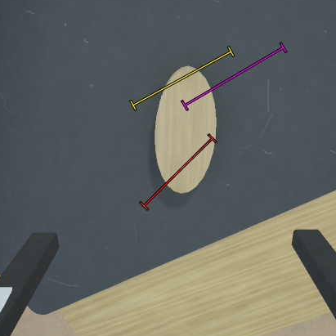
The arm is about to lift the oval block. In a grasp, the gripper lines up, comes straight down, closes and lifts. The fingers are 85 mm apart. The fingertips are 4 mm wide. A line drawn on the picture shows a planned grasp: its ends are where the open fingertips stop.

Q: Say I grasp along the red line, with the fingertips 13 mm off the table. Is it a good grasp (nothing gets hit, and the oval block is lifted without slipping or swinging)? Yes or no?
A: No
